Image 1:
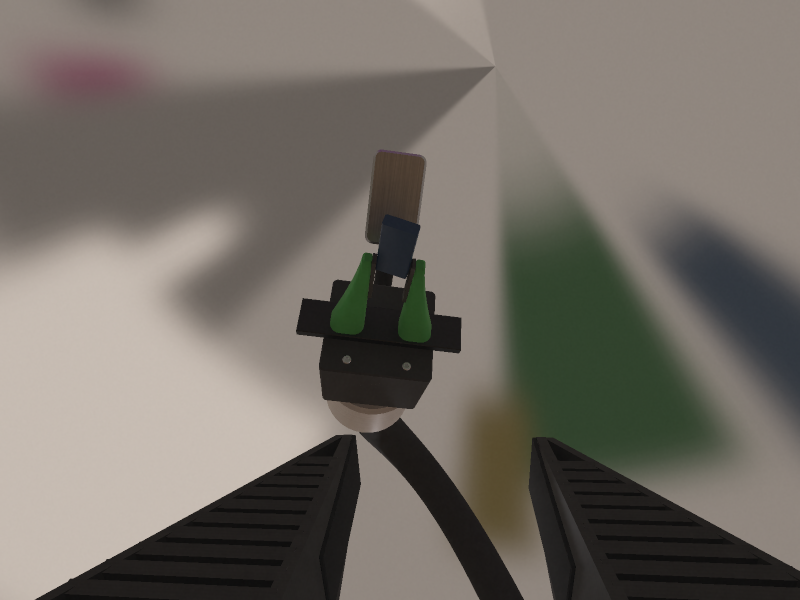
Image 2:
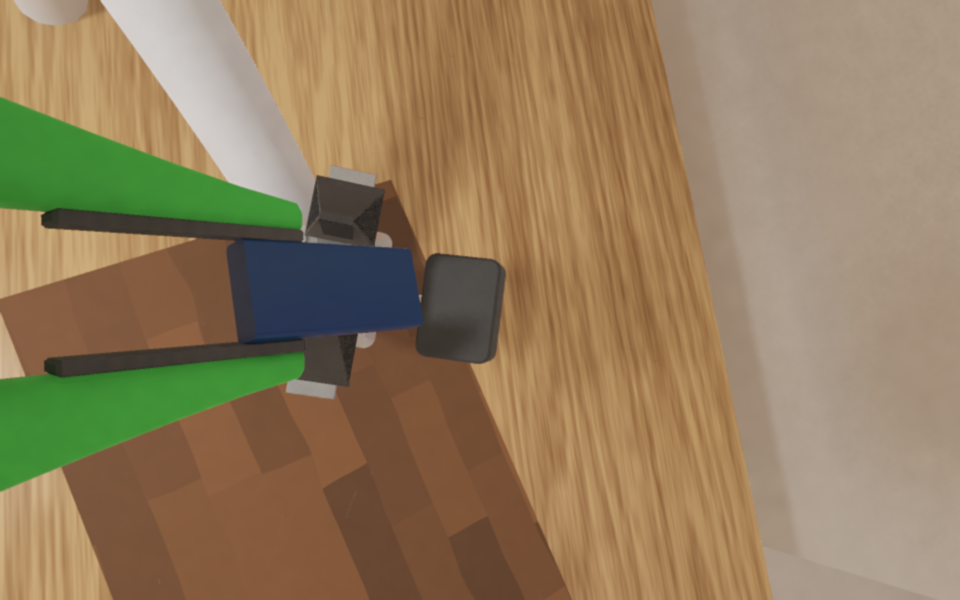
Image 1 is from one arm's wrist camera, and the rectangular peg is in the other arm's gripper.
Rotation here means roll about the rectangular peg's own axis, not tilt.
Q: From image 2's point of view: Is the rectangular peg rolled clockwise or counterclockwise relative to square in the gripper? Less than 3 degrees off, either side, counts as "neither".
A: counterclockwise

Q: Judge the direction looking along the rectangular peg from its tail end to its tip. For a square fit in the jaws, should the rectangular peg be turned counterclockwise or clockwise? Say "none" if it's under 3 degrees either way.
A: clockwise

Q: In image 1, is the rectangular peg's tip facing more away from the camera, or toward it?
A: toward
